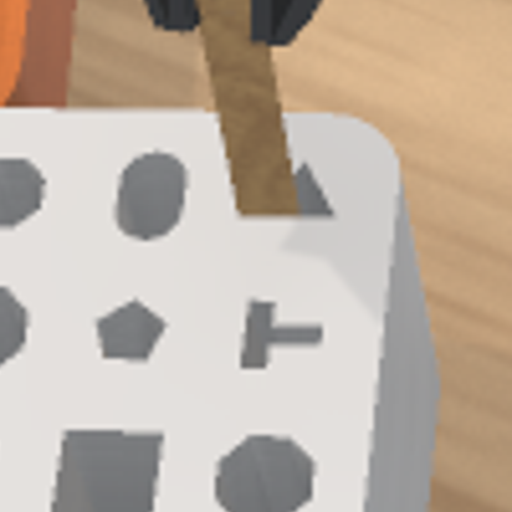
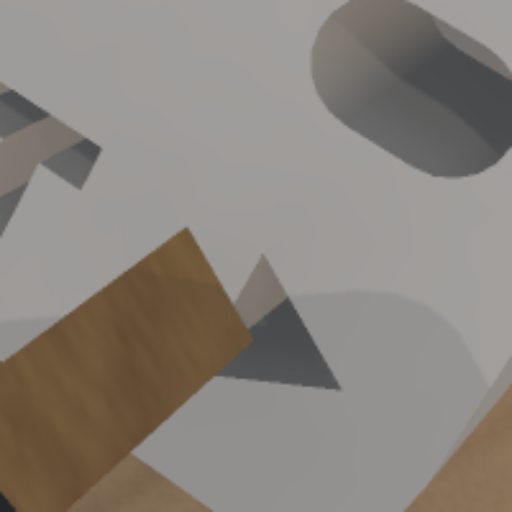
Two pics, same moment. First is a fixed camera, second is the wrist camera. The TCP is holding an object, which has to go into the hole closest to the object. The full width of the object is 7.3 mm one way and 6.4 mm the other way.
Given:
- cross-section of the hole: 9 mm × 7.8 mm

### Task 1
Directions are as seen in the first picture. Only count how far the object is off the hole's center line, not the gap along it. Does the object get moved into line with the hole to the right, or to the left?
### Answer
right
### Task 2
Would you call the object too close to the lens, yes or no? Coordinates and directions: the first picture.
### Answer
Yes
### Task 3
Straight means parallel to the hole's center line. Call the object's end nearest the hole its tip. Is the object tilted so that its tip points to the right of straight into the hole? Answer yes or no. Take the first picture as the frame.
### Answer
no
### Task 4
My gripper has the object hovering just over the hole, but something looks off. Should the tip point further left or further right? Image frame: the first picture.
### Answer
Further right.
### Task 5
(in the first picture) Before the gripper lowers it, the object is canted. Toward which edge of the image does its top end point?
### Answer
Right
